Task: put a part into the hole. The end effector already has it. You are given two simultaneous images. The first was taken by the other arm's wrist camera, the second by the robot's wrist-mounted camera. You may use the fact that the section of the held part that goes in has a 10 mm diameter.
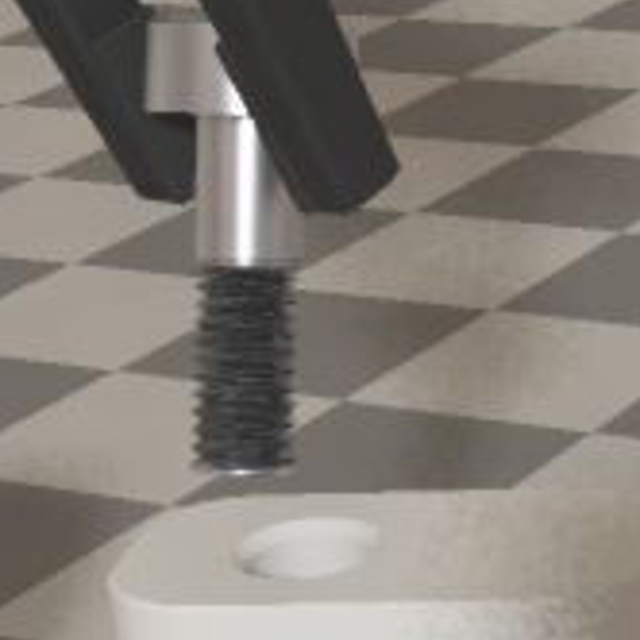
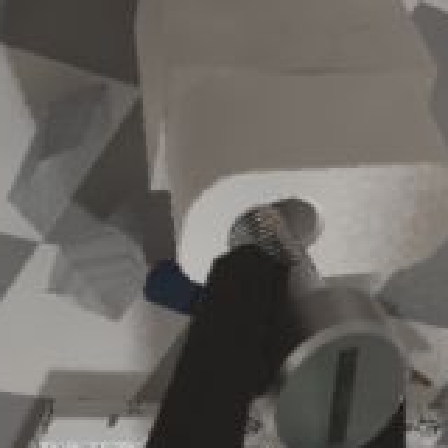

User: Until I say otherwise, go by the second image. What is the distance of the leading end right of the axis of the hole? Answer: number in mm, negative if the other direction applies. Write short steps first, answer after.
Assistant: Leading end at (257, 232), hole at (285, 228)
Gap along the axis ≈ 5.5 mm
Pushed straight in, it lands at (252, 207)
Its miss has a component of 27.7 px left
Scale that way ≈ 6.27 px/mm
Offset = 27.7 / 6.27 = 4.4 mm
So: -4.4
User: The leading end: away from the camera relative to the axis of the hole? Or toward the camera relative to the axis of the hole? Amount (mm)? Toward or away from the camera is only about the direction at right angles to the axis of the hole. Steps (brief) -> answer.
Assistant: The second image: leading end at (257, 232), hole at (285, 228)
The first image: leading end at (243, 469), hole at (307, 547)
Let g be the gap along the axis, d the offset away from the second image's camera, and s the offset to the right in the second image
s ≈ -4.4 mm
In the second image it looks -0.9 mm out along the axis: 0.72 g + 0.69 d + 0.01 s = -0.9
In the first image it looks 7.6 mm out along the axis: 0.93 g - 0.38 d + 0.03 s = 7.6
Solving: g = 5.5 mm, d = -7.0 mm
So: toward, 7.0 mm
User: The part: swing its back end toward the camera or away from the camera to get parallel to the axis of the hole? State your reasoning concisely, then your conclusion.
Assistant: Leading end at (257, 232)
30 mm back along its center line: (315, 343)
If it were straight, that would be at (292, 394)
The difference has a component of 33.1 px toward the camera
At about 4.83 px/mm, that's 33.1 / 4.83 = 6.9 mm
Its back end leans asin(6.9 / 30) = 13° that way, so its leading end points away from the camera
So: away
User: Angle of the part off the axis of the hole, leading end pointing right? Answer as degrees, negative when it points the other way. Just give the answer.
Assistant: -8
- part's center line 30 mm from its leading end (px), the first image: (250, 138)
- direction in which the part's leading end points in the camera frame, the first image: [-0.02, 1.00, 0.01]
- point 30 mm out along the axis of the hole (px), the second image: (323, 379)
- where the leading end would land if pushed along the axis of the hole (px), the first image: (250, 526)
